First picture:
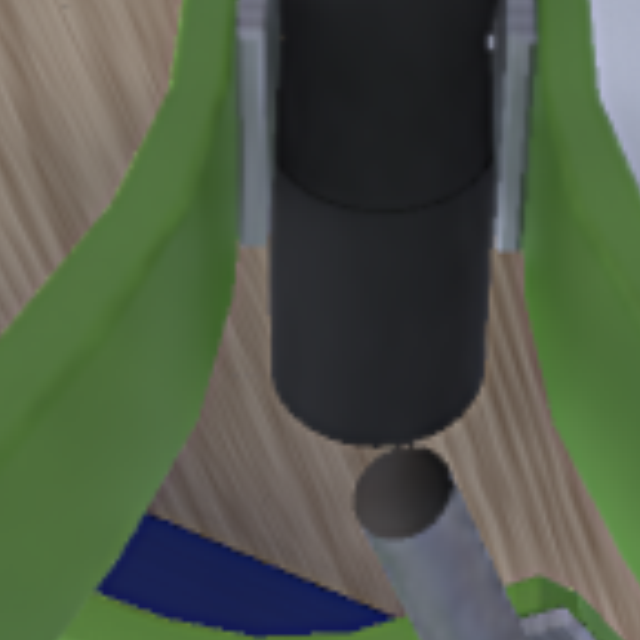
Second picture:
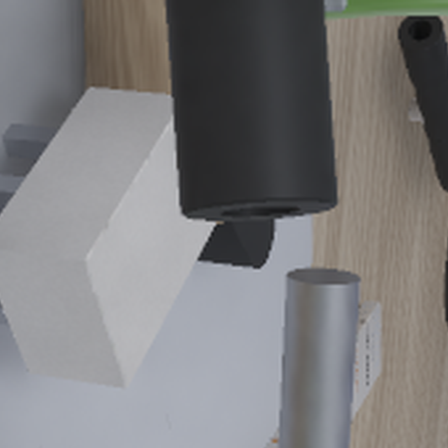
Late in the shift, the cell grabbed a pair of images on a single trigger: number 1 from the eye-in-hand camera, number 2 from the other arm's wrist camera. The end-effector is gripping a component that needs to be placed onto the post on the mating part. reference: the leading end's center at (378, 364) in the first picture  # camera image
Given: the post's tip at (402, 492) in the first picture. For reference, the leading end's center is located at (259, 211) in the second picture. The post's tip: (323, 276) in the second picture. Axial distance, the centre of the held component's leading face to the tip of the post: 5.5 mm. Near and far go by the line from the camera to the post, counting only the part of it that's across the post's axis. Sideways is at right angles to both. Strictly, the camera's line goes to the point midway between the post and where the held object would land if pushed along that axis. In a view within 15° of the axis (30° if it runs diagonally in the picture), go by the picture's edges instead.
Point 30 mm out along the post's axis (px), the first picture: (262, 207)
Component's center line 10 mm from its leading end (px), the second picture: (251, 98)
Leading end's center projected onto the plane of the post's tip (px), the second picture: (257, 272)
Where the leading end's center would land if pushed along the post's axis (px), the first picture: (400, 412)
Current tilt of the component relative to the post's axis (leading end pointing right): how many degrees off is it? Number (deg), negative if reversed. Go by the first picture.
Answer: -18.1
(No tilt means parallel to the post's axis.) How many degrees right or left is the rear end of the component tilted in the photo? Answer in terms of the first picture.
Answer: 18.1° right.
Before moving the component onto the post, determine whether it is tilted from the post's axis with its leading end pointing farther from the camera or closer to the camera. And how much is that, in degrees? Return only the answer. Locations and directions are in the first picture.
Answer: 0.6° closer
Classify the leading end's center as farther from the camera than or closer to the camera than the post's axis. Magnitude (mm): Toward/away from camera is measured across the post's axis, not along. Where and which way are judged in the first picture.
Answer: 5.6 mm farther
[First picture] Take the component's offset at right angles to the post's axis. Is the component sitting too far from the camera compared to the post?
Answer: Yes
